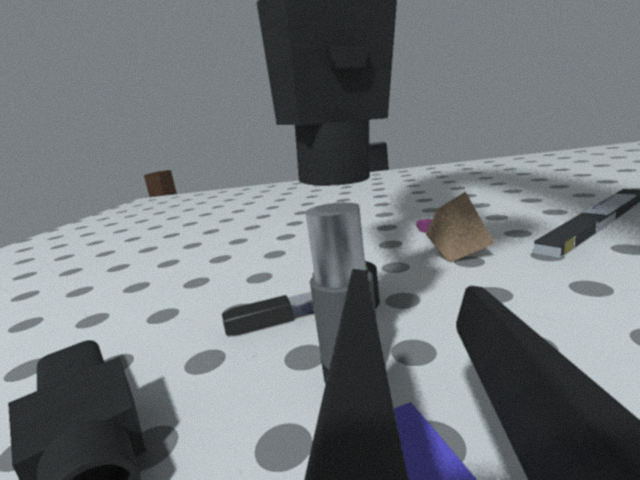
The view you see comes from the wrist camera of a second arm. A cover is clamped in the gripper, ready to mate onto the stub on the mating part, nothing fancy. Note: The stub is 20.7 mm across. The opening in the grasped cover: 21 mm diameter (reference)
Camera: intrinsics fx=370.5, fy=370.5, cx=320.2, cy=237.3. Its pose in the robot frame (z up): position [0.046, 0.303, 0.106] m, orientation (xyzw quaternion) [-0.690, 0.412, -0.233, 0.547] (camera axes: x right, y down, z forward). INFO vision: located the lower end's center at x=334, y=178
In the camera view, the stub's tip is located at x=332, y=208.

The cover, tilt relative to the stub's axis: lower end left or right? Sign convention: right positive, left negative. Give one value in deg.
-4
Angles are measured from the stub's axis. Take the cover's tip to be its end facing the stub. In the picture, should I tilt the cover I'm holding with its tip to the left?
No
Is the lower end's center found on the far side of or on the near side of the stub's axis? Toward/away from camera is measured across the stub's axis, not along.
near side
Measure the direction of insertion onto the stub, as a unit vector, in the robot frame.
[0.00, 0.00, -1.00]
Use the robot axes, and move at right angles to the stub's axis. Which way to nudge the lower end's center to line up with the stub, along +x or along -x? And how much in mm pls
2.6 mm +x
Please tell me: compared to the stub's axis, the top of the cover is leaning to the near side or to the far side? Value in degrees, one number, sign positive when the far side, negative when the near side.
-2
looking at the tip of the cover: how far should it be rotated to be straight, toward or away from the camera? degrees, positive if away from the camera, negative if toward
-2°
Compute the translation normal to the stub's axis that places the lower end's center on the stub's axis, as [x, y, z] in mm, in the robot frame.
[2.6, 4.2, 0.0]
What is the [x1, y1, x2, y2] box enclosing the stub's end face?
[305, 202, 359, 216]
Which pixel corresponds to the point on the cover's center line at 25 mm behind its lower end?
x=330, y=104
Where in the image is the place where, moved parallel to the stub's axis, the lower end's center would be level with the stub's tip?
x=337, y=210
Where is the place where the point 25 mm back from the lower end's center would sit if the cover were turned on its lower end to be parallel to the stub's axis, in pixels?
x=325, y=104
